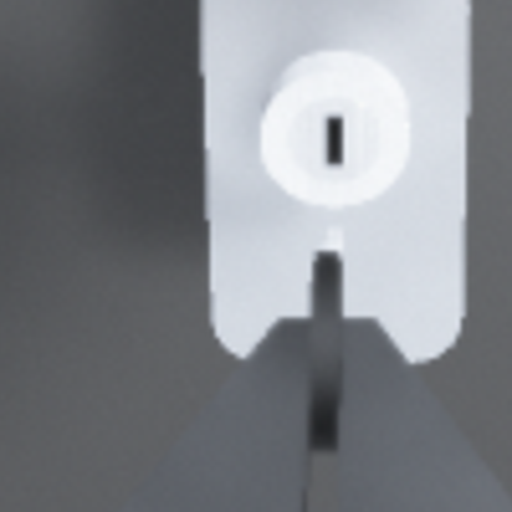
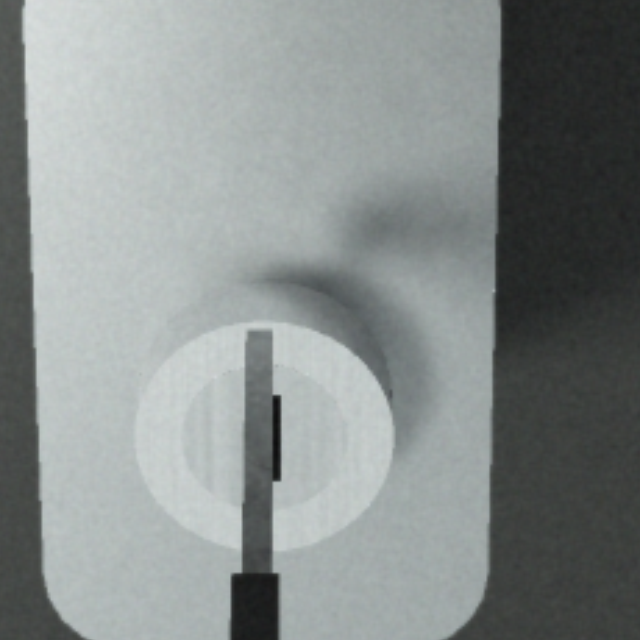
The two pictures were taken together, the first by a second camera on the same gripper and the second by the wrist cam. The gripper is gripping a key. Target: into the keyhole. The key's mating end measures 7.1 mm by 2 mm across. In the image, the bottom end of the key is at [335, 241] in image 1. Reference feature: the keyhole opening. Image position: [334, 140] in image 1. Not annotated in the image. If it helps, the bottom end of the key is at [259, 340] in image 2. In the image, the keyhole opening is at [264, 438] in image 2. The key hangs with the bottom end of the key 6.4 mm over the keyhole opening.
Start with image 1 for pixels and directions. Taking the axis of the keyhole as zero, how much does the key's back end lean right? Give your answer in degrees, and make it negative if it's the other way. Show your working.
Leading end at [335, 241]
30 mm back along its center line: [328, 320]
If it were straight, that would be at [331, 377]
The difference has a component of 4.5 px left
At about 8.62 px/mm, that's 4.5 / 8.62 = 0.5 mm
Its back end leans asin(0.5 / 30) = 1° that way, so its leading end points right
So: -1
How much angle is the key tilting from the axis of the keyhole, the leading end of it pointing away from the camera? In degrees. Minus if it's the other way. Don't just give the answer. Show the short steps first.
Leading end at [335, 241]
30 mm back along its center line: [328, 320]
If it were straight, that would be at [331, 377]
The difference has a component of 52.4 px closer to the camera
At about 7.37 px/mm, that's 52.4 / 7.37 = 7.1 mm
Its back end leans asin(7.1 / 30) = 14° that way, so its leading end points farther from the camera
So: 14
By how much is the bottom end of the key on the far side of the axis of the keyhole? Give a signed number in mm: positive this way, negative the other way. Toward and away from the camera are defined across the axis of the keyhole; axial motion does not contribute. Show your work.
Image 1: leading end at [335, 241], keyhole at [334, 140]
Image 2: leading end at [259, 340], keyhole at [264, 438]
Let g be the gap along the axis, d the offset away from image 1's camera, and s the offset to the right in image 1
s ≈ 0.5 mm
In image 1 it looks 13.5 mm out along the axis: 0.46 g + 0.89 d = 13.5
In image 2 it looks -7.2 mm out along the axis: 0.49 g - 0.87 d = -7.2
Solving: g = 6.4 mm, d = 11.9 mm
So: 11.9
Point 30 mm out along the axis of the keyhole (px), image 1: [330, 258]
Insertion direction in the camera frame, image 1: [0.00, -0.31, 0.95]
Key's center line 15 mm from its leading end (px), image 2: [258, 482]
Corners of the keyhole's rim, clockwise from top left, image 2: [247, 394], [280, 394], [280, 481], [248, 481]
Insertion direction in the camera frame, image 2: [0.00, -0.31, 0.95]
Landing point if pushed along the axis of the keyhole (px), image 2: [261, 302]
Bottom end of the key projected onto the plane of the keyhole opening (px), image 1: [336, 216]
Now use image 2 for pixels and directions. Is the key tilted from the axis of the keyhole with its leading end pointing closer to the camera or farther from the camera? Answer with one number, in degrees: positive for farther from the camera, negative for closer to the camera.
-14
